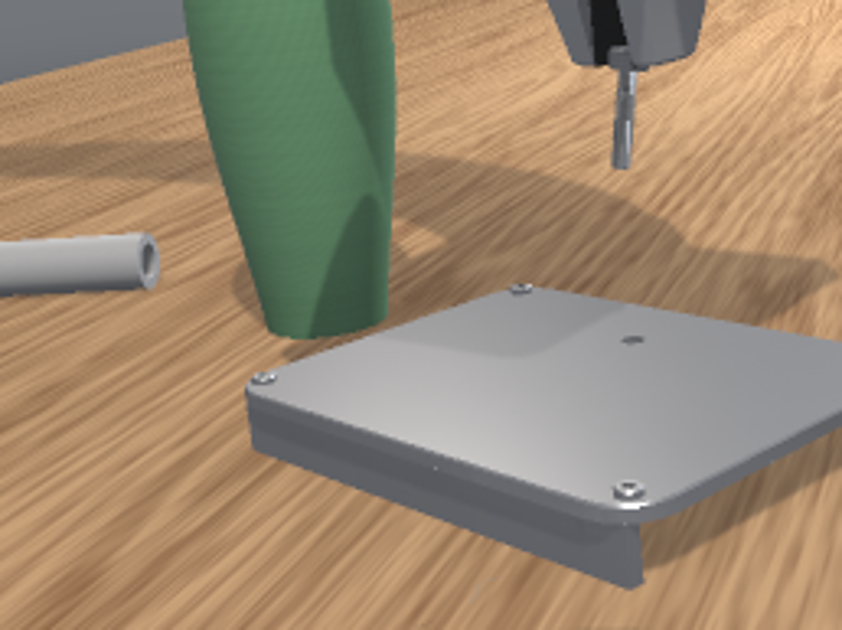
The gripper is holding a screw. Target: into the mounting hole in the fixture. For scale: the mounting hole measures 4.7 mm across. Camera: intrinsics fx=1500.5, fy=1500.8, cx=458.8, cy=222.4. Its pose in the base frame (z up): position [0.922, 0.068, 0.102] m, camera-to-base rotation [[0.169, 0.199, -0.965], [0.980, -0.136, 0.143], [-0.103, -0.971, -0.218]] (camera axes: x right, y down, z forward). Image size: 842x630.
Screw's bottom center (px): (620, 167)
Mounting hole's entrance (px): (633, 340)
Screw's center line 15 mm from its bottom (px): (626, 89)
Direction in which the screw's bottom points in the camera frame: [-0.05, 0.96, 0.28]
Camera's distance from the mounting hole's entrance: 29.4 cm
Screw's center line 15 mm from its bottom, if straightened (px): (614, 89)
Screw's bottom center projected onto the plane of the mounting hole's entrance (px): (634, 337)
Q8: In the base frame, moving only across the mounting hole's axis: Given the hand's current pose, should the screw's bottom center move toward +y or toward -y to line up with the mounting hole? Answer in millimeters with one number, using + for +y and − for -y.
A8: -0.7
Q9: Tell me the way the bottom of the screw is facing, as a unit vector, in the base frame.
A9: [-0.09, -0.13, -0.99]
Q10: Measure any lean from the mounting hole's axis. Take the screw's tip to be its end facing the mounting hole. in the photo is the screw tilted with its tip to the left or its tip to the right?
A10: left
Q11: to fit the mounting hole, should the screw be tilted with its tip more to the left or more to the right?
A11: right
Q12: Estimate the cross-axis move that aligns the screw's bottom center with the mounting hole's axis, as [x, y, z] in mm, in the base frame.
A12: [1.5, -0.7, 0.0]
